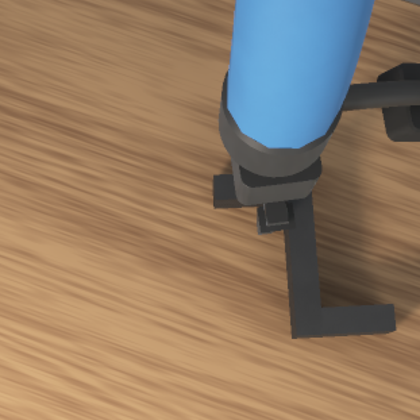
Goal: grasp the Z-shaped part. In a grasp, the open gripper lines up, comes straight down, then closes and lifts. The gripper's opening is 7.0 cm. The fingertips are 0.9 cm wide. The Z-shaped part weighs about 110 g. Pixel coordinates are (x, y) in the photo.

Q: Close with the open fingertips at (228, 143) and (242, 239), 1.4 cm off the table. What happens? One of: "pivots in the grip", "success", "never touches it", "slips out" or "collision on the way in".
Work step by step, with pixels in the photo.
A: Way in: clear.
The fingers overlap it by 2.0 cm from their tips.
Width at the pads: 1.8 cm
Once gripped, the pads press on it head-on.
Weight: about 110 g
Center of mass: (300, 254), 6.2 cm horizontally from the middle of where it's gripped
The pads can hold that.
Answer: success
